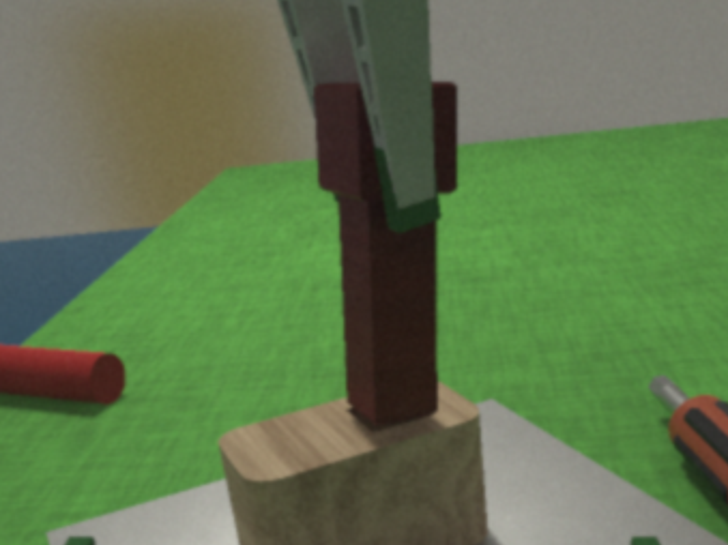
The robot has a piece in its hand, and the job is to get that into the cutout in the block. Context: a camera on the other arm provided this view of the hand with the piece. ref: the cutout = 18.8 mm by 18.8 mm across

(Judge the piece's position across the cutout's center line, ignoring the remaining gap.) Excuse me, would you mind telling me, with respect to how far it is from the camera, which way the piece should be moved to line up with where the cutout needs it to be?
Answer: Farther from the camera
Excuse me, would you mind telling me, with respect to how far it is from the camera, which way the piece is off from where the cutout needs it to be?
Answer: Too near the camera
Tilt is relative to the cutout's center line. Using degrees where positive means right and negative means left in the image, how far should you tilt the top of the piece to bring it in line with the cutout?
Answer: -5°
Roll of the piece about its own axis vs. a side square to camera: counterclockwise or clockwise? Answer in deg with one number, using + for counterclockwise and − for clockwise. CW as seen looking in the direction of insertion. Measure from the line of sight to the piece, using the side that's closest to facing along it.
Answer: 26
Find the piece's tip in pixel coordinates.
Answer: x=391, y=409
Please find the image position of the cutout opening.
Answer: x=389, y=411
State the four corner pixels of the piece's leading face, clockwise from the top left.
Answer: x=350, y=405, x=405, y=395, x=433, y=413, x=376, y=424
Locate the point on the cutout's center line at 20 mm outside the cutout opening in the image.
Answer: x=381, y=343
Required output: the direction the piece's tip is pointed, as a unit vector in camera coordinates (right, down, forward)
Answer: [0.02, 0.93, 0.36]
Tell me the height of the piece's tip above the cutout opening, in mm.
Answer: 2.7 mm
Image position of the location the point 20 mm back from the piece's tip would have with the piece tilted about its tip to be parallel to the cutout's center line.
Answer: x=383, y=340
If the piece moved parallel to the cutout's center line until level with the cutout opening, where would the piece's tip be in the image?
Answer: x=392, y=418
